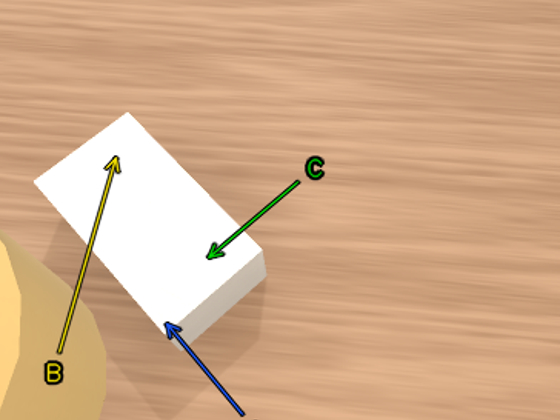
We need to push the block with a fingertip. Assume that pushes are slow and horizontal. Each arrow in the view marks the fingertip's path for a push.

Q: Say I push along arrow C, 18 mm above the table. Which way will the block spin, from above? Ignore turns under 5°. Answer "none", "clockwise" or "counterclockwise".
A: clockwise
